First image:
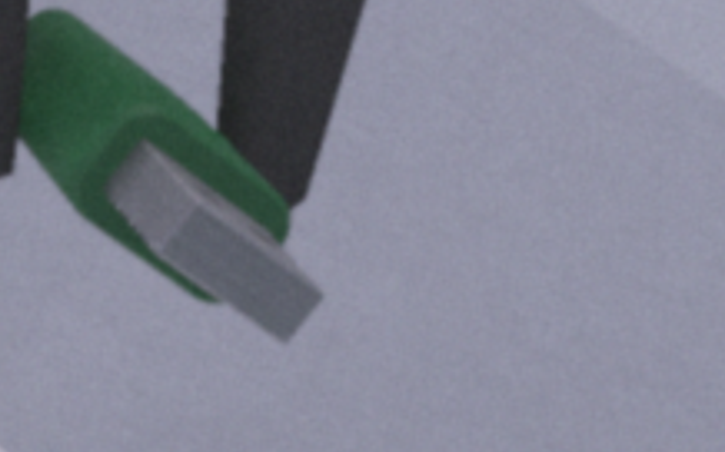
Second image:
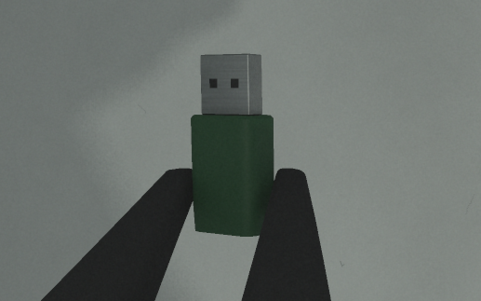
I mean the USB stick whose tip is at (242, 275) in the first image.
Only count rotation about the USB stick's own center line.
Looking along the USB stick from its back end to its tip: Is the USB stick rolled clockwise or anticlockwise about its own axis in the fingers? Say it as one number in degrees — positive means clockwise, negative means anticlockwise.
-26
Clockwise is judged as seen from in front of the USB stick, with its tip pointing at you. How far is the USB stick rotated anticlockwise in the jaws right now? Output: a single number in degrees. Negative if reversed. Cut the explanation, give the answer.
-26
